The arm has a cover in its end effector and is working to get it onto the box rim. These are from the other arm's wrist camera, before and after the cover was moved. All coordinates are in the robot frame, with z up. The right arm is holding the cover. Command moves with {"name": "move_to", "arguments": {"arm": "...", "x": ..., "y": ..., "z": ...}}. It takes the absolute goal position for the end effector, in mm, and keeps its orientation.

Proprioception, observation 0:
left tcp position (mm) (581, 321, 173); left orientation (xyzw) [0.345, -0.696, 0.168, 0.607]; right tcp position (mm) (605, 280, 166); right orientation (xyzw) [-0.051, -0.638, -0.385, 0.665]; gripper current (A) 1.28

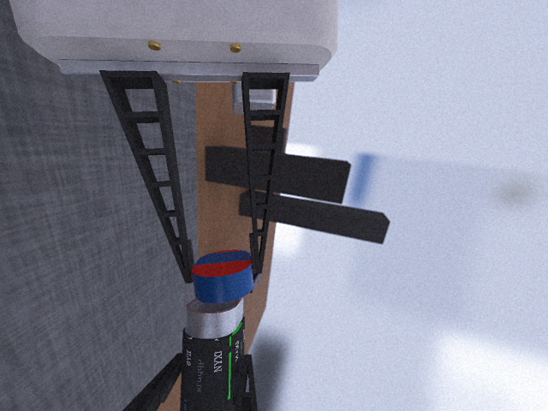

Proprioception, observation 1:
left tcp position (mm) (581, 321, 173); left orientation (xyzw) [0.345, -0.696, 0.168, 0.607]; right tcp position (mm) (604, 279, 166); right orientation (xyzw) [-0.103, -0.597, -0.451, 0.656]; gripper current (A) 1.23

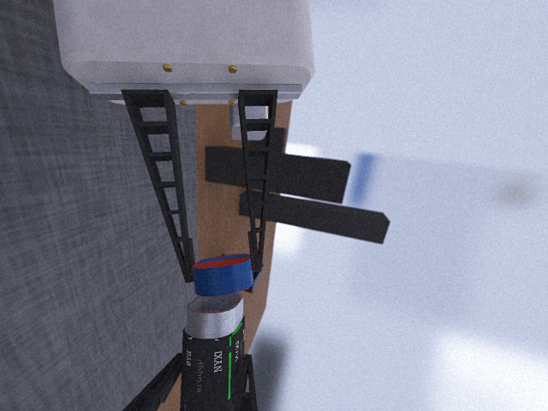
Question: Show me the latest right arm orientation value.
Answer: [-0.103, -0.597, -0.451, 0.656]

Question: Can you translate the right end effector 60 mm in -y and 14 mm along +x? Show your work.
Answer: Now at (604, 279, 166)
Move by (14, -60, 0)
x: 604 + 14 = 618
y: 279 - 60 = 219
z: 166 + 0 = 166
Answer: {"name": "move_to", "arguments": {"arm": "right", "x": 618, "y": 219, "z": 166}}
